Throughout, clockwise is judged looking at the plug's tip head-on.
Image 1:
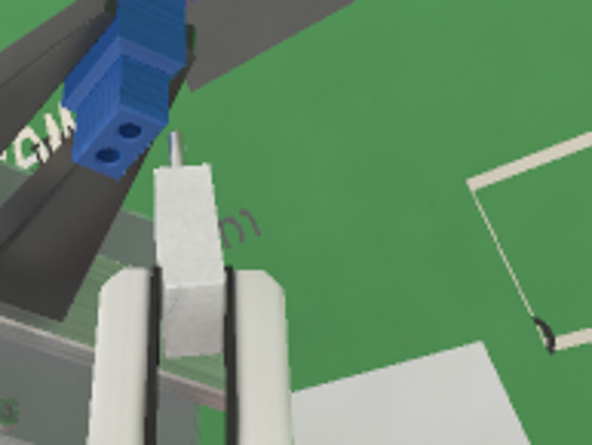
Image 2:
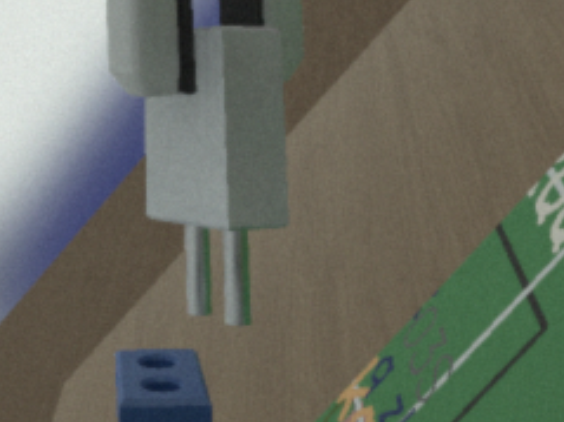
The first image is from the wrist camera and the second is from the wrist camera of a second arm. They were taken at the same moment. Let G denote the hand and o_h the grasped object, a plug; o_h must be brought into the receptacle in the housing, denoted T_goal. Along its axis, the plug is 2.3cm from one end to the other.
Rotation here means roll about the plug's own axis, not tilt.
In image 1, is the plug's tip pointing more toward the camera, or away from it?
away
